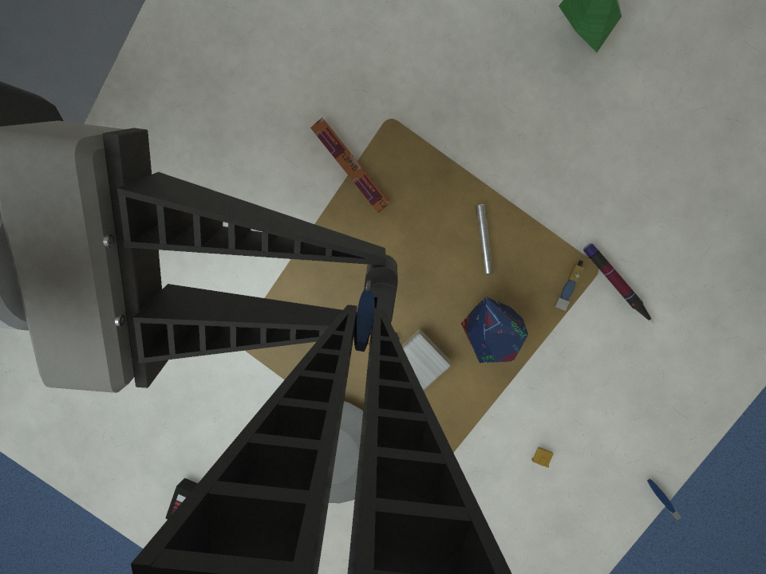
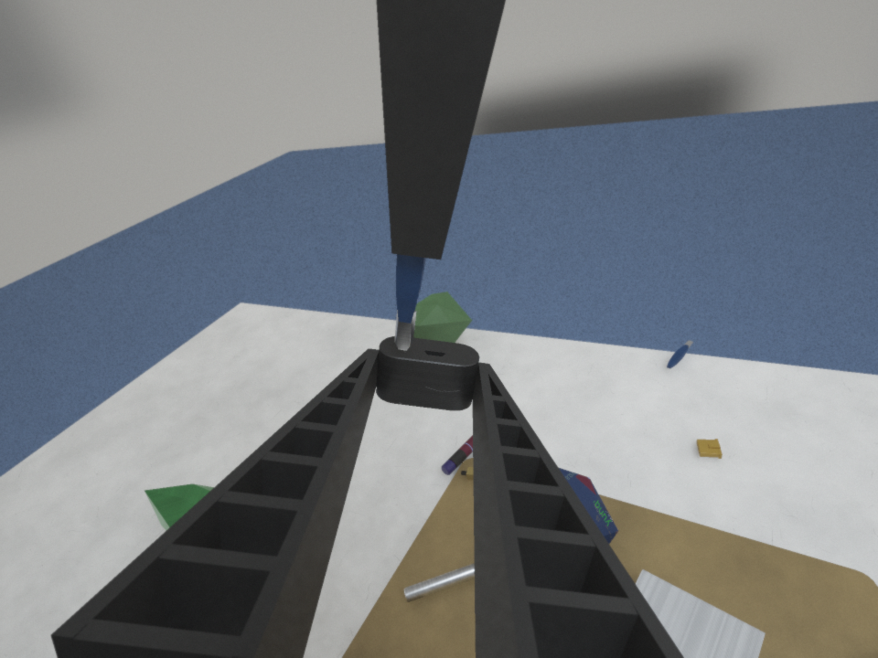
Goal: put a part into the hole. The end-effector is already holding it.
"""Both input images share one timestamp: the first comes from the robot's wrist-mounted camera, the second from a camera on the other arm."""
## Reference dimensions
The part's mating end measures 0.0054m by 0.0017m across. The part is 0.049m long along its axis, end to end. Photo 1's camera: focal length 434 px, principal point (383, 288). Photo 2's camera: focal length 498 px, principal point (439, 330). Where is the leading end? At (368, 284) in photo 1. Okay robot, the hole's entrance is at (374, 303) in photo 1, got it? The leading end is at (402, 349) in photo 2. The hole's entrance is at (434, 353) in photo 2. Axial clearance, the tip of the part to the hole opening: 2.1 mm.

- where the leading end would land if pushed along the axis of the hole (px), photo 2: (402, 355)
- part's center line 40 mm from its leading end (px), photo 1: (362, 332)
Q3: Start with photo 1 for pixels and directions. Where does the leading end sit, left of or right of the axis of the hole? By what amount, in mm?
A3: left, 3.2 mm
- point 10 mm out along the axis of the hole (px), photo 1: (373, 313)
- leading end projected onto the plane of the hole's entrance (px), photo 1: (368, 282)
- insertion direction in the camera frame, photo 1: [0.02, -0.41, 0.91]
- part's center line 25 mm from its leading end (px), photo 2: (410, 267)
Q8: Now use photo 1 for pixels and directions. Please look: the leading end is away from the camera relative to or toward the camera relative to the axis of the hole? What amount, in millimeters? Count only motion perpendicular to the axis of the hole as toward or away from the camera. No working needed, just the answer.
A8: toward, 9.4 mm
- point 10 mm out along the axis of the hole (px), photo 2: (438, 323)
